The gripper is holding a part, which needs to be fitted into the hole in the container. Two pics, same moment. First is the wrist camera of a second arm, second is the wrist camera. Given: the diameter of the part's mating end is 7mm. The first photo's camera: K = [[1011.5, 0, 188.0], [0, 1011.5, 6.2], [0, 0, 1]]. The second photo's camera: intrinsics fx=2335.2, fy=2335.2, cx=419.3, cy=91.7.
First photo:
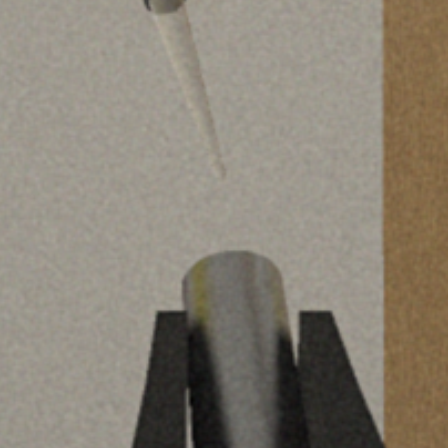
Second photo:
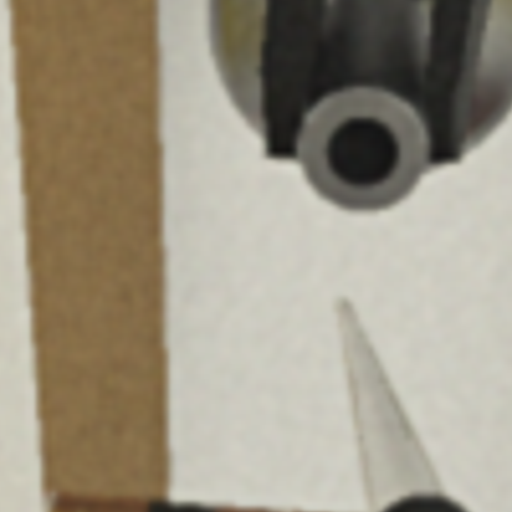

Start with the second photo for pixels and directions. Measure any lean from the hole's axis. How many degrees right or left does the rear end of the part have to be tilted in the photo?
8° left.

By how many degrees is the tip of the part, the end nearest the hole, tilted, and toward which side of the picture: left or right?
8° to the left

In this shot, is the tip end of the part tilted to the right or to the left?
It's tilted to the left.

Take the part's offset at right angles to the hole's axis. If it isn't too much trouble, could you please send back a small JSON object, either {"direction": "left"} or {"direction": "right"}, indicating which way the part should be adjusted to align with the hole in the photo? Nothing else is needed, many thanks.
{"direction": "right"}

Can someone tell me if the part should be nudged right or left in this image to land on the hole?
It should be nudged right.

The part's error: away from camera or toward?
Away from the camera.

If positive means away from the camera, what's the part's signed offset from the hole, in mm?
+7.3 mm
